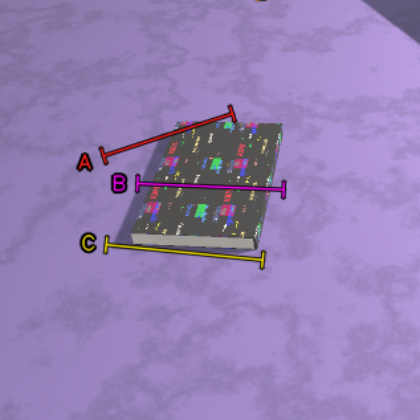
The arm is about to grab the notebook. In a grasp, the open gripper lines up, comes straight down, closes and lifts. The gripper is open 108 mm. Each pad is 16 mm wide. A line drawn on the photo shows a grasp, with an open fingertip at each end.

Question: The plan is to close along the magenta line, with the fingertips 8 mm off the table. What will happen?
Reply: It's held firmly, and lifts cleanly.
